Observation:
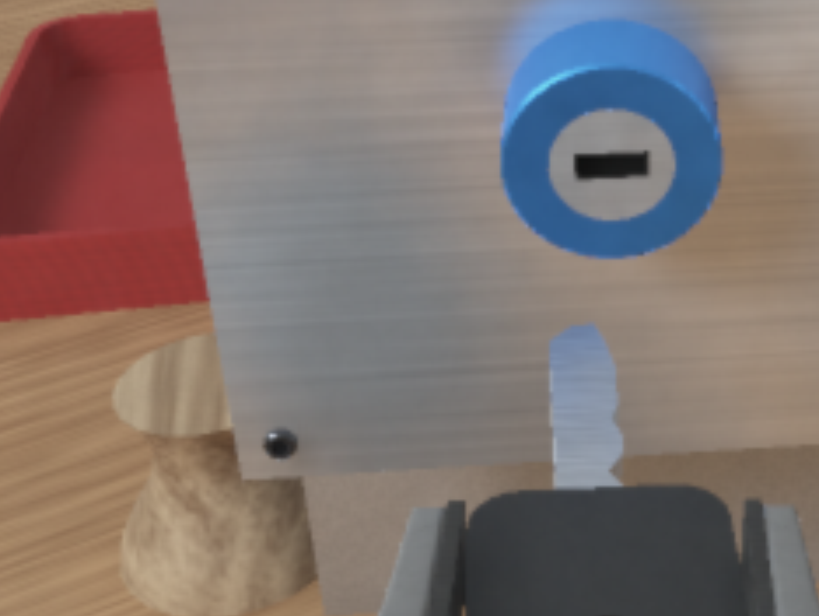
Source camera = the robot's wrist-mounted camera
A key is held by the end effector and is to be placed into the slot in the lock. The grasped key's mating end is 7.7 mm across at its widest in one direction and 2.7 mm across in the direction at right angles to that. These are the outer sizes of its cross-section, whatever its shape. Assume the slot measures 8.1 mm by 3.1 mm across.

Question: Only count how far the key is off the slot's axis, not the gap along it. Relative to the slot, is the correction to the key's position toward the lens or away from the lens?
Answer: Toward the lens
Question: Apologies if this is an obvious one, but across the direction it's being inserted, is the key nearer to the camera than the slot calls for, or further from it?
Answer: further
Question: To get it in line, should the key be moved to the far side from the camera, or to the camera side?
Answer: To the camera side, 17 mm.
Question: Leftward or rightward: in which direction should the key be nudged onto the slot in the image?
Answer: Rightward
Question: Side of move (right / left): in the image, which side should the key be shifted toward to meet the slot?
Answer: Right
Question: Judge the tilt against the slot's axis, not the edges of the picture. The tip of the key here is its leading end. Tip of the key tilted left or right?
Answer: Left
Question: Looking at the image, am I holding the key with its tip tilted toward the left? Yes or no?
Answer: Yes
